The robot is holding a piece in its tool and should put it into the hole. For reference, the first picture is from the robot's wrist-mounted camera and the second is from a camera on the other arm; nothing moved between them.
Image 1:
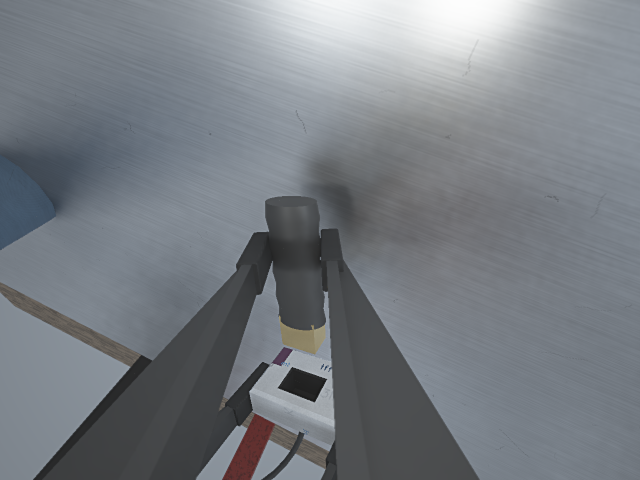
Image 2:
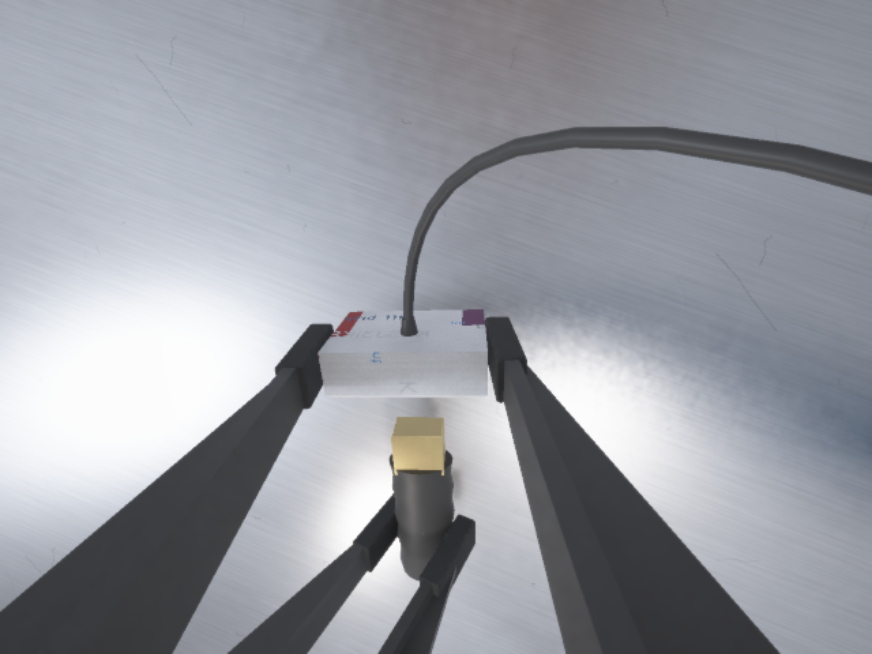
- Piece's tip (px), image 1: (304, 341)
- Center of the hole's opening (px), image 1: (302, 383)
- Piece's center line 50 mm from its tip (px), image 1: (297, 267)
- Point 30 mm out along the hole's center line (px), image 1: (298, 345)
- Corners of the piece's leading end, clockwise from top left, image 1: (294, 330), (324, 339), (315, 354), (283, 344)
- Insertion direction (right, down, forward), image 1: [0.06, 0.92, 0.40]
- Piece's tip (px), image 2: (418, 426)
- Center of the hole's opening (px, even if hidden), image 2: (412, 377)
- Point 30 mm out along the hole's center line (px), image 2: (417, 439)
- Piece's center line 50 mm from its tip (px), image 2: (424, 512)
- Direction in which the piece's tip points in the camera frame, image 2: [-0.05, -0.92, -0.38]
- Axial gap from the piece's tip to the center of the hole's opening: 27.6 mm
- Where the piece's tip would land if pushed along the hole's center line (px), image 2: (413, 369)
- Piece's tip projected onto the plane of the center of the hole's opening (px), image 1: (307, 376)

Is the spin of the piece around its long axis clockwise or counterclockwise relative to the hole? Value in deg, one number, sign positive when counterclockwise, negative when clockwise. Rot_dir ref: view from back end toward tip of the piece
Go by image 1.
0

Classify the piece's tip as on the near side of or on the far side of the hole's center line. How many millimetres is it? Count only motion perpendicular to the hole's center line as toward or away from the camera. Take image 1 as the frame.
Far side, 5.0 mm

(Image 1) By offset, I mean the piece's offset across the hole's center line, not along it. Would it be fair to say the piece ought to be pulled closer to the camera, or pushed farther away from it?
pulled

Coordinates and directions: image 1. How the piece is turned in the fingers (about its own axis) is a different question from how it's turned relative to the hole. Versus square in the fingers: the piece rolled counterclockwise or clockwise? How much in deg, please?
Clockwise, 25°

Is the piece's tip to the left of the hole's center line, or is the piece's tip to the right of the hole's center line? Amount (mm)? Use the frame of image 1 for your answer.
Right, 3.6 mm

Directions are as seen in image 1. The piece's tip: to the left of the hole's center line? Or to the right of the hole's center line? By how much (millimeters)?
Right, 3.6 mm

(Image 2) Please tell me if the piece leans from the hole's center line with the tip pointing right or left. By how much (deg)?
0°
